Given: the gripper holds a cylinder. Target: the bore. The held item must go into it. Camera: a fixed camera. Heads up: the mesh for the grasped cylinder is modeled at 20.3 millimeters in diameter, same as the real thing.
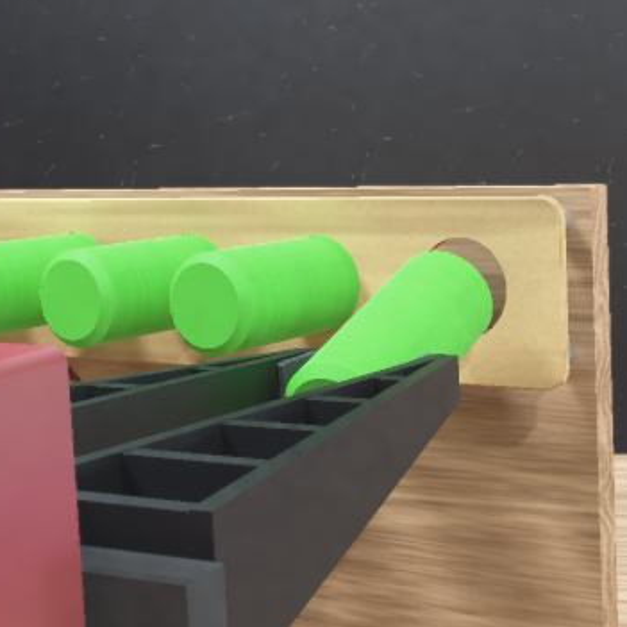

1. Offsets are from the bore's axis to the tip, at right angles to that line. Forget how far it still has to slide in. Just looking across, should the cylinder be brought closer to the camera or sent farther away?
farther away
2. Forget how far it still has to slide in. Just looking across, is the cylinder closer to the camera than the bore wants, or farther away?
closer
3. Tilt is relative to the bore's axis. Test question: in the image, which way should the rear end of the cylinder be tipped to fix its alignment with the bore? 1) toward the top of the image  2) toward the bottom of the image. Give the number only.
1
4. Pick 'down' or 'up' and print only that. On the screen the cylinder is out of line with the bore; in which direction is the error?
down
